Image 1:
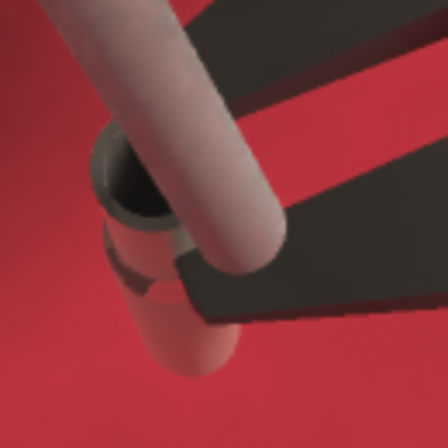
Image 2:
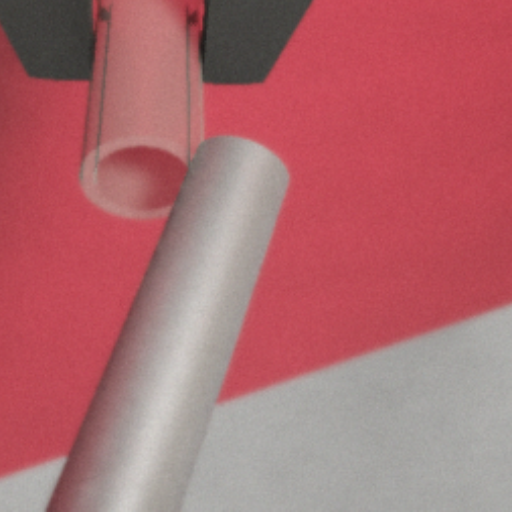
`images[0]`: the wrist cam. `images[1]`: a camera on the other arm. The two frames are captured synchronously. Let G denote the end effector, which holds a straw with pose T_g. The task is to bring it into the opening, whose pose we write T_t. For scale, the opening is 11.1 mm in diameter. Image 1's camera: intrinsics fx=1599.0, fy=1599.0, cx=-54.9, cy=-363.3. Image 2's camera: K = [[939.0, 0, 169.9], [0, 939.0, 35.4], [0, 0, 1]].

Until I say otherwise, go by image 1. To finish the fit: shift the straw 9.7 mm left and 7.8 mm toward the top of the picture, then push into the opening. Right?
No. Tilt the straw's tail end 14 degrees right and 15 degrees toward the bottom of the picture, pivoting on its tip. Then make that move, and guide it straight in.
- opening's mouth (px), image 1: [150, 168]
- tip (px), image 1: [240, 228]
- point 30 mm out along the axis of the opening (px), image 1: [133, 100]
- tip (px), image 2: [241, 167]
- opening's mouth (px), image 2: [142, 179]
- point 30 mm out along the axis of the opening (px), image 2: [132, 434]
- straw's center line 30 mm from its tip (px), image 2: [140, 438]
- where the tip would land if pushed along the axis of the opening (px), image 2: [240, 143]
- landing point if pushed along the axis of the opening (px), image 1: [240, 234]
